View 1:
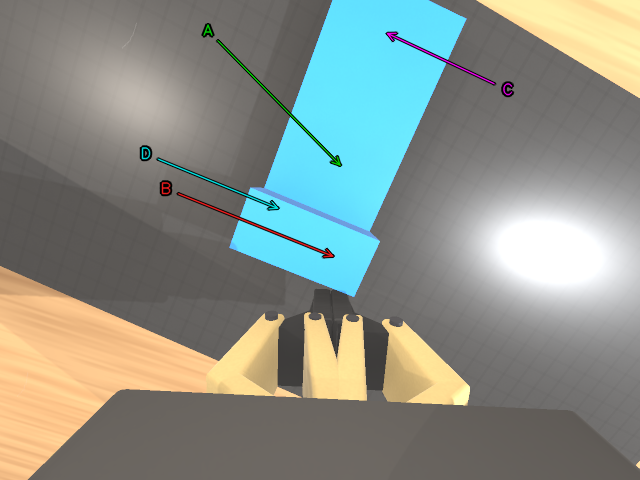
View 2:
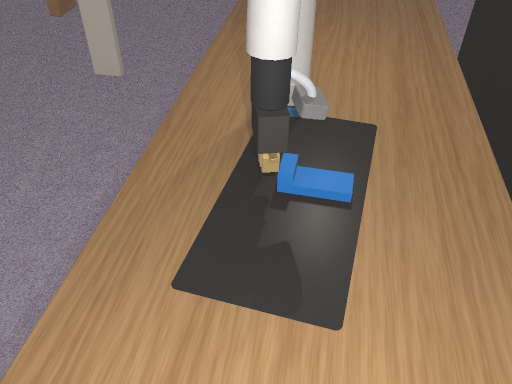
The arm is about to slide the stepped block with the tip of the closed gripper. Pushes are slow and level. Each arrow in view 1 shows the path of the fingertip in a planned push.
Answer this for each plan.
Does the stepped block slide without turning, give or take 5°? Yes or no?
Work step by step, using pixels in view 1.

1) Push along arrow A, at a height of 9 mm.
Center of mass: [338, 159]
Path: [217, 40] to [339, 165]
Looking along the push, its line passes 1 mm right of the center of mass.
That leaves almost no lever to turn it.
Answer: Yes
